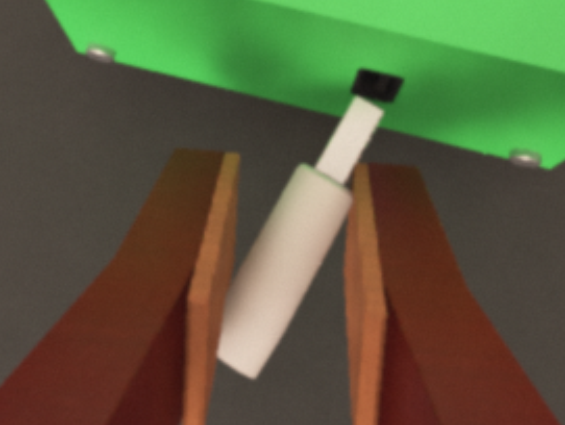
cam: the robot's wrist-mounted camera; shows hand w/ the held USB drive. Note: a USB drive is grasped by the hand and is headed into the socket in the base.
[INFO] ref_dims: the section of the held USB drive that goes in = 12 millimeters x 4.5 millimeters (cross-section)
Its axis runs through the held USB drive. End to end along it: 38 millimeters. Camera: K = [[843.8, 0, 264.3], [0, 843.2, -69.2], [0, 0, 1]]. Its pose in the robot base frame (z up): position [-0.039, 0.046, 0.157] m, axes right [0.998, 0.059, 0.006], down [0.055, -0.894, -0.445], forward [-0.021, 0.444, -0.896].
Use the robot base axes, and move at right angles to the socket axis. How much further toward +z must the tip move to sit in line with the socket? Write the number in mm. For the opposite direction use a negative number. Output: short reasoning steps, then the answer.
Move to the right ≈ 0.5 mm, along [0.98, -0.19, 0.06]
Move further from the camera ≈ -2.1 mm, along [0.06, -0.01, -1.00]
z: 0.5 × 0.06 + -2.1 × -1.0 = 2.1 mm
Final answer: 2.1
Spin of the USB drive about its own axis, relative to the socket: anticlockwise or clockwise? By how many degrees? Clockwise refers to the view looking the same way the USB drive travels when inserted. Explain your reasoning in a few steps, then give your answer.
Across its tip, its midline runs from (354, 102) to (381, 117)
Matched to the socket, that would run from (354, 101) to (381, 117)
So it's rolled about 2° anticlockwise
Final answer: 2° anticlockwise
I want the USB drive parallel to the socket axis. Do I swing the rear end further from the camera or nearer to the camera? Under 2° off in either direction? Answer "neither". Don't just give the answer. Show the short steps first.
If it were straight, the USB drive would be seen about 74° from end-on
It's seen about 79° from end-on
Its rear end leans 79 - 74 = 5° further from the camera, so its tip points nearer to the camera
Final answer: nearer
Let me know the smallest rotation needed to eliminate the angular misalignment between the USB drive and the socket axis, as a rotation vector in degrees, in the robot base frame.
[-5, 1, 17]
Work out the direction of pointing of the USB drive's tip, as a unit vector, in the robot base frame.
[0.46, 0.88, 0.09]
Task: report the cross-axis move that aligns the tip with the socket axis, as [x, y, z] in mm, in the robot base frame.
[0.4, -0.1, 2.1]
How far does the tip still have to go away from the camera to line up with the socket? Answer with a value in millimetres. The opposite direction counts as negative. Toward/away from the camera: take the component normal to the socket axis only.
-2.1
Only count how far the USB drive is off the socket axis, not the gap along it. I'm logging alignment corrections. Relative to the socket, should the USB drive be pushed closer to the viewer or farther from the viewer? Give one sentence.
It should be pushed closer to the viewer.
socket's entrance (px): (376, 86)
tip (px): (367, 109)
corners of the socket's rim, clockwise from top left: (363, 69), (400, 78), (387, 102), (354, 93)
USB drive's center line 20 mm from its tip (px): (299, 233)
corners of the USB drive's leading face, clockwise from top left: (356, 93), (384, 110), (378, 124), (352, 109)
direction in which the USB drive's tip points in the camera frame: [0.52, -0.80, 0.30]
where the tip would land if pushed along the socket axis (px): (371, 89)
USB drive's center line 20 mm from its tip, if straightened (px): (340, 249)
